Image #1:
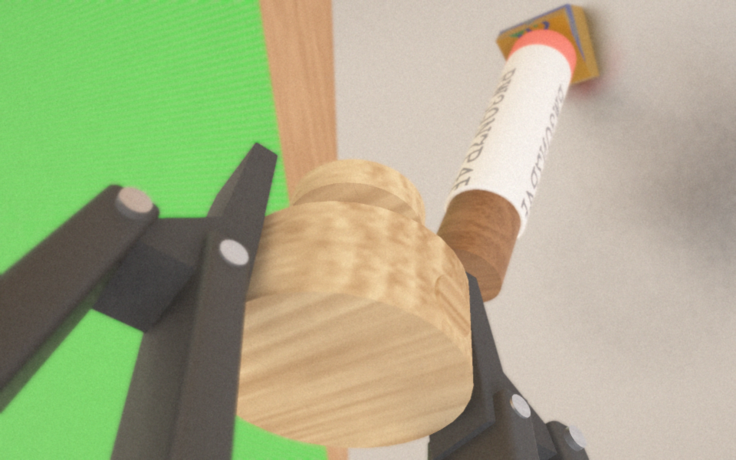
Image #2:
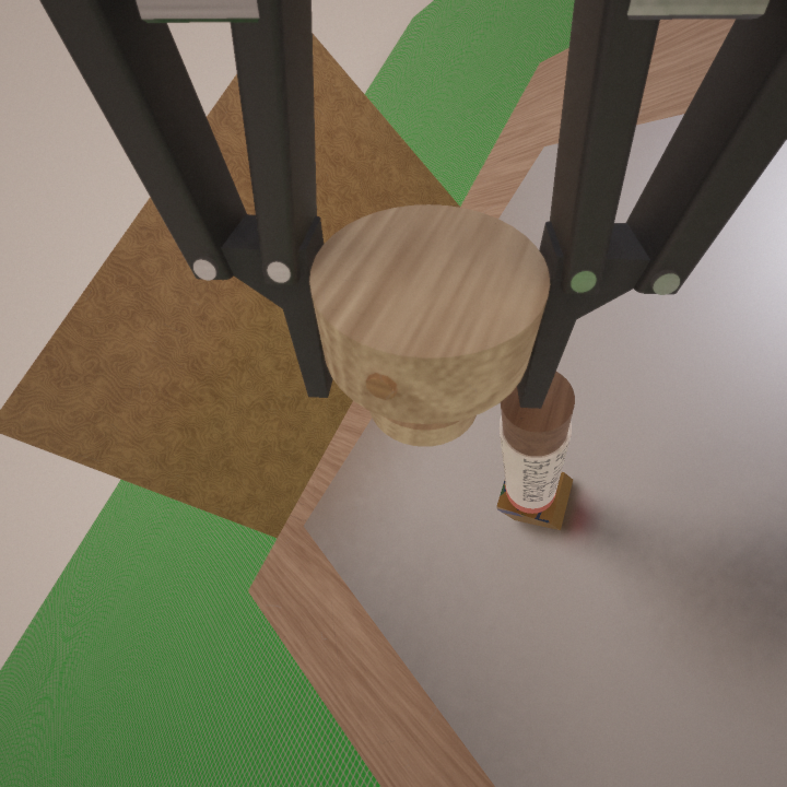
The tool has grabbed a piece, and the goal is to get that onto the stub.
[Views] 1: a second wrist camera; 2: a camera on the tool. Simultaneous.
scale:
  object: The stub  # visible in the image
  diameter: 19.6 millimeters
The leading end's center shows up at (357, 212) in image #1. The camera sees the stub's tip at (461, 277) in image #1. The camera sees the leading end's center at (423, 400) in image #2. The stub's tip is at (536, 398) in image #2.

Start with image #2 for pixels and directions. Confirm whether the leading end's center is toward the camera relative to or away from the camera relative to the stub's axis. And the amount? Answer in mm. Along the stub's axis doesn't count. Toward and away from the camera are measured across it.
4 mm away
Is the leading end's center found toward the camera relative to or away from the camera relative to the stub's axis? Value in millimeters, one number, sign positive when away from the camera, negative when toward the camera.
4
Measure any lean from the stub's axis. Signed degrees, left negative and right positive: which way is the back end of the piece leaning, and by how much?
+13.0°
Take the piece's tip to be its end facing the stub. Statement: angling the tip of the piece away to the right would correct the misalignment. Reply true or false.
true
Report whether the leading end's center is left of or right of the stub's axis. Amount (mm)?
30 mm left
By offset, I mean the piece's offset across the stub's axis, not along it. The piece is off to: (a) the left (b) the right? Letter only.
a
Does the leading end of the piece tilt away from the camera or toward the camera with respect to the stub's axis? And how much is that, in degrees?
11.3° toward
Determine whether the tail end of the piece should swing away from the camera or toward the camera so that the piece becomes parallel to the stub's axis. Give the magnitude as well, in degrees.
11.3° toward
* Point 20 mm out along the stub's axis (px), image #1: (436, 343)
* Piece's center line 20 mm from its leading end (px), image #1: (348, 278)
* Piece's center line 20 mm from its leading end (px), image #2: (425, 351)
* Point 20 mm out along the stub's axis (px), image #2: (539, 363)
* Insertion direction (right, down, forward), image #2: [0.24, 0.42, 0.88]
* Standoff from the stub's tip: 5 mm
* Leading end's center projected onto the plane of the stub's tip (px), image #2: (426, 406)
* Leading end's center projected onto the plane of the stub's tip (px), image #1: (365, 199)
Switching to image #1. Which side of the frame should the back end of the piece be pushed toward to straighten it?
Left
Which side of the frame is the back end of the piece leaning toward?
Right
